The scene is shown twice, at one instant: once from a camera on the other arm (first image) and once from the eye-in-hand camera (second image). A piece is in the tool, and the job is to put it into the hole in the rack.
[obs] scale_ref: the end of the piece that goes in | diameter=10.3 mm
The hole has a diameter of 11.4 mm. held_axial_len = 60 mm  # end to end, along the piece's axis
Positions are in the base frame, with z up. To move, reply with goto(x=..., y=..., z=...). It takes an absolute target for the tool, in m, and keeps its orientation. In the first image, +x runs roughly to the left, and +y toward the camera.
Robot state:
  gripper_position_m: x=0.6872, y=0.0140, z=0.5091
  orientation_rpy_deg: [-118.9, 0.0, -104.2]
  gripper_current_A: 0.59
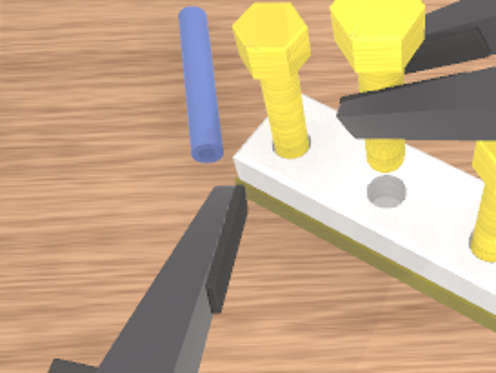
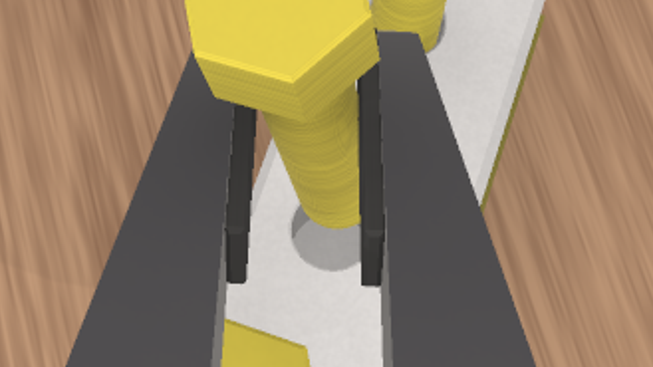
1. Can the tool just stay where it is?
goto(x=0.6872, y=0.0140, z=0.5091)
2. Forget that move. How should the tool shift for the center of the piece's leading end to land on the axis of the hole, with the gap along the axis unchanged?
goto(x=0.6868, y=0.0145, z=0.5091)
